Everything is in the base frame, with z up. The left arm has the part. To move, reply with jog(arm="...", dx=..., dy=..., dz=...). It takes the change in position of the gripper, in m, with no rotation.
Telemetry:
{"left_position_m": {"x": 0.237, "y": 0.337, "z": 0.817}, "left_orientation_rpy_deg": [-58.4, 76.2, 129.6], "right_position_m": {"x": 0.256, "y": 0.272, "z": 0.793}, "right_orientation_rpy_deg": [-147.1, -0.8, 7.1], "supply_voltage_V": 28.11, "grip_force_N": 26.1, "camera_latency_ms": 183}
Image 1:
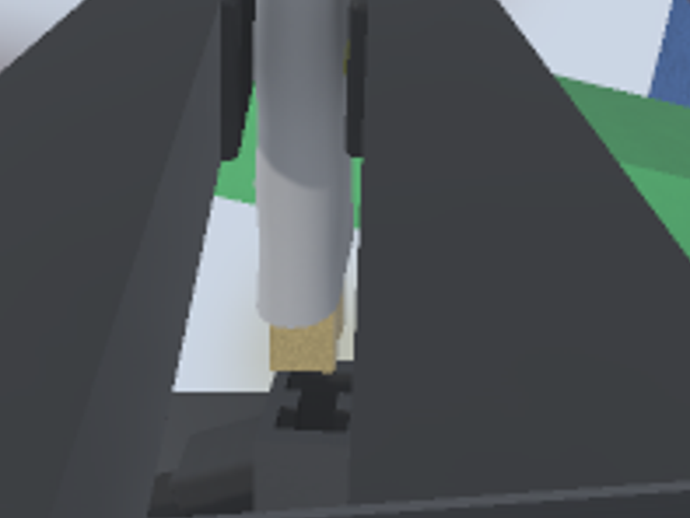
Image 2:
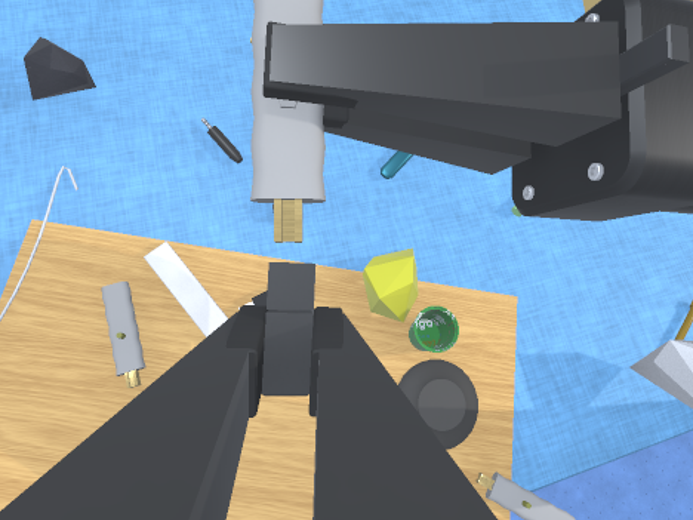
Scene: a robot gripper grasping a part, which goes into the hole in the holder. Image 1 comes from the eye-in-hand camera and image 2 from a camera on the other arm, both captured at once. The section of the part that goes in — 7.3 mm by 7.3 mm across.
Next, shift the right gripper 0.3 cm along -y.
jog(arm="right", dx=0.000, dy=-0.003, dz=0.000)
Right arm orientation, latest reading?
[-147.1, -0.8, 7.1]
